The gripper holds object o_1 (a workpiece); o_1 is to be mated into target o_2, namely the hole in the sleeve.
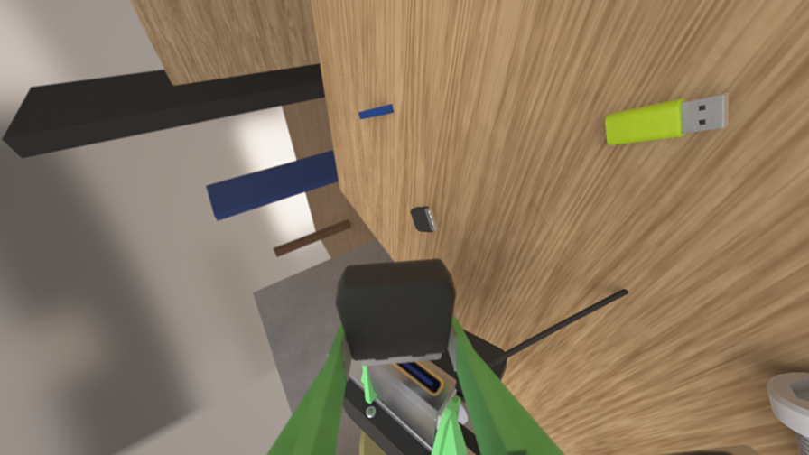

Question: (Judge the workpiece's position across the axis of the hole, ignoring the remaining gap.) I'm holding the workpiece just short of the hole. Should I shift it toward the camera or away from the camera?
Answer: I should shift it away from the camera.
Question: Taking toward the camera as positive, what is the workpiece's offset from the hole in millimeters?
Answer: 2.5 mm
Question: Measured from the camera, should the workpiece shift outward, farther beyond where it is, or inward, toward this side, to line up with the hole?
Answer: Outward
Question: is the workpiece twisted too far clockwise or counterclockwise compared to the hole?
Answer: counterclockwise
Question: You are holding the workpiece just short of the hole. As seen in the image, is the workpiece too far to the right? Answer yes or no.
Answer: No
